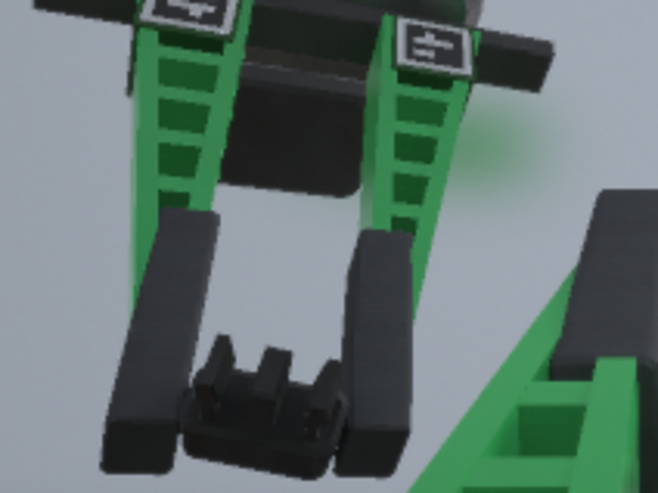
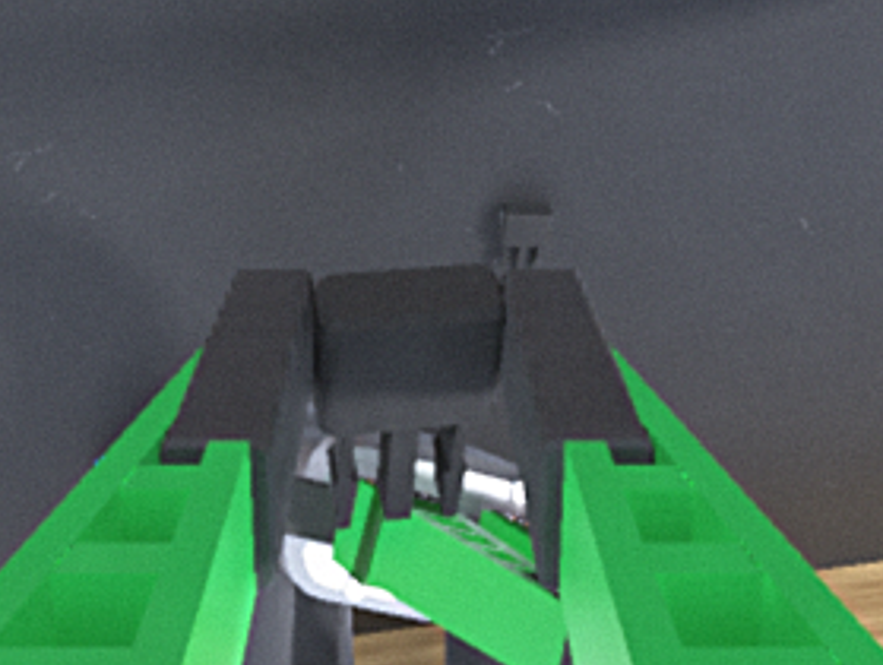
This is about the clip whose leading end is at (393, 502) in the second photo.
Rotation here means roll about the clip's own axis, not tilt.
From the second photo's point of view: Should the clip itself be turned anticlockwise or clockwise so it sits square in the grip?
clockwise
